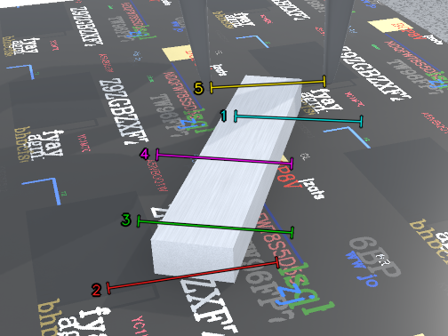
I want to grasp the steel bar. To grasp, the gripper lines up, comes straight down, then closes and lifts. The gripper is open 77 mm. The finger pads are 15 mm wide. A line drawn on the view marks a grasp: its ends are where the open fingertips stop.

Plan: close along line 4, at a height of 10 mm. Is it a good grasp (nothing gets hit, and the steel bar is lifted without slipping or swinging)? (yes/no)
yes
